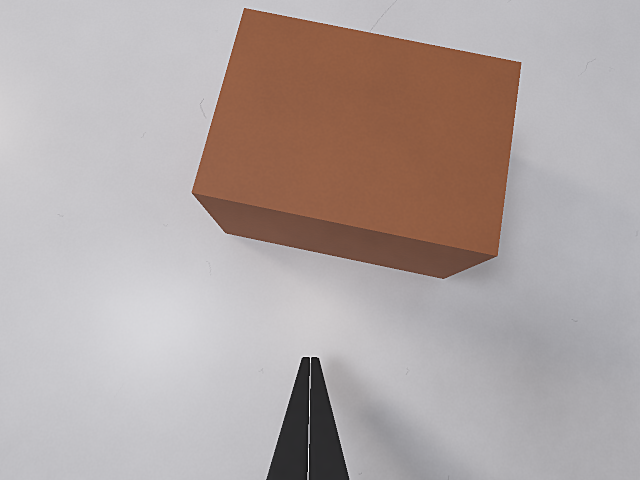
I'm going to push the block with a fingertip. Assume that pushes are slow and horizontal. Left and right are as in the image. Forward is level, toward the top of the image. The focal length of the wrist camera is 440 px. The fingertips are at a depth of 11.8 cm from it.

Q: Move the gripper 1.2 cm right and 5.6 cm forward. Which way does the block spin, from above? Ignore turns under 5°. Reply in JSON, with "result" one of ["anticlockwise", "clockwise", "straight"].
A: {"result": "straight"}

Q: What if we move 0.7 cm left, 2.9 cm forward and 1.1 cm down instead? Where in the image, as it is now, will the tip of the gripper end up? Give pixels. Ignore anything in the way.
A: (287, 267)
